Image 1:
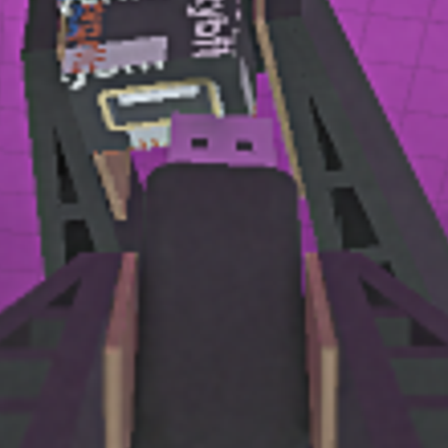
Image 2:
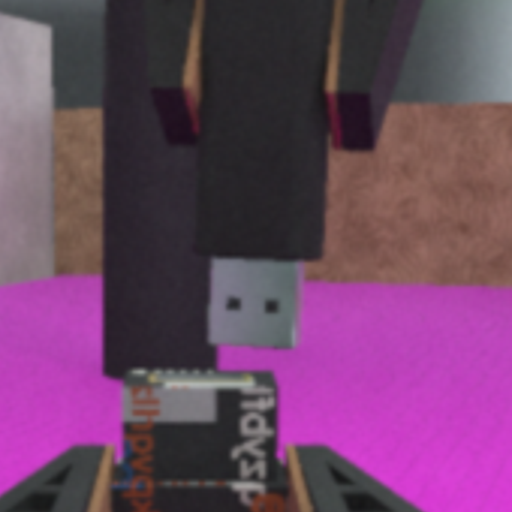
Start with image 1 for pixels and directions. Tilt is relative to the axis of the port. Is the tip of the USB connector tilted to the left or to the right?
The tip is tilted to the left.

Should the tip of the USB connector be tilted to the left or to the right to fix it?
The tip should be tilted to the right.

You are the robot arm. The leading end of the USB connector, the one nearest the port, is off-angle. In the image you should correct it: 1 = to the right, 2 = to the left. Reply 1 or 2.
1

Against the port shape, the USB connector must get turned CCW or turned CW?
CCW

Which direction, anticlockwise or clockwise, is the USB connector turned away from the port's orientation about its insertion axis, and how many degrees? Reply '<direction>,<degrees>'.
clockwise,15.5

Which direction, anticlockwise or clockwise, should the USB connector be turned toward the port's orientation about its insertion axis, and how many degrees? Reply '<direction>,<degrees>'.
anticlockwise,15.5

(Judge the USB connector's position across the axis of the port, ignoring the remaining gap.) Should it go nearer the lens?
No

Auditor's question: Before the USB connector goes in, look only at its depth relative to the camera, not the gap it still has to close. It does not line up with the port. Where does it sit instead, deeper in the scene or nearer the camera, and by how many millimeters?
Nearer the camera, 1.1 mm

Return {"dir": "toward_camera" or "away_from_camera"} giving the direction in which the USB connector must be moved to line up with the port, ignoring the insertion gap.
{"dir": "away_from_camera"}

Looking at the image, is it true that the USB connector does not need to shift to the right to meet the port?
Yes

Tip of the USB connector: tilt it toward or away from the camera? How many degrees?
Toward, 3.5°

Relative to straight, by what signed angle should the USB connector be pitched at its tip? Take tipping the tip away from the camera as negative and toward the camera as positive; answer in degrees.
+3.5°

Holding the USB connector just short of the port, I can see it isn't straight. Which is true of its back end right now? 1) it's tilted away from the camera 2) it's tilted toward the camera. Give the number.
2
